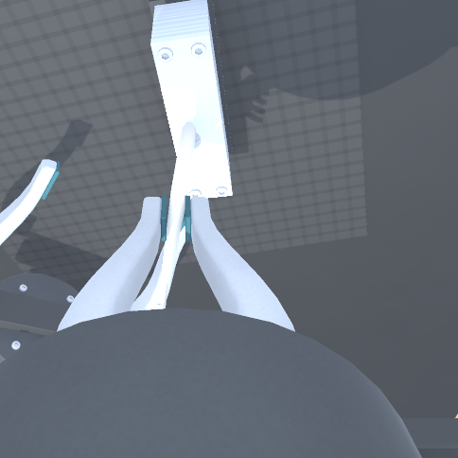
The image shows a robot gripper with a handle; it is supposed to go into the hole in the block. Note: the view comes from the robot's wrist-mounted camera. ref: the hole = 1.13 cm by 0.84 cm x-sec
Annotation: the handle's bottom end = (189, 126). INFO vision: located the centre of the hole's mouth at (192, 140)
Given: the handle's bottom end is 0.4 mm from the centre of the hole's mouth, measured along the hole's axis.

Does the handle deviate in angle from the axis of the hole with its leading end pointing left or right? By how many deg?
Right, 6.0 degrees
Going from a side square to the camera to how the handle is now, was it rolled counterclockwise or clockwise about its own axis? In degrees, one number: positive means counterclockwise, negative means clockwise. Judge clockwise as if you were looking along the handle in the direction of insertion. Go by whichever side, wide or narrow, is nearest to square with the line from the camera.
2.7
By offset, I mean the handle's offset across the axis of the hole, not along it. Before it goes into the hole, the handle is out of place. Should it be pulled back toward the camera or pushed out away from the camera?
Pushed out
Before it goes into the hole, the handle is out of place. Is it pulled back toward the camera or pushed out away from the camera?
Pulled back
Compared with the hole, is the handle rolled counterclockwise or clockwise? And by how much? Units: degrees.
Clockwise, 12.8 degrees
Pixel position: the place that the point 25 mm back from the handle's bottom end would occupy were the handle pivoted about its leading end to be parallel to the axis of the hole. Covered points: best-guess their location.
(189, 162)
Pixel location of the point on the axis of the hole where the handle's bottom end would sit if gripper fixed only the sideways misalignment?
(192, 140)
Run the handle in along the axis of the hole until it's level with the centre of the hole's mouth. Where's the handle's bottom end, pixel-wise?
(189, 126)
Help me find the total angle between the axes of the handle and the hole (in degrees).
6.0 degrees
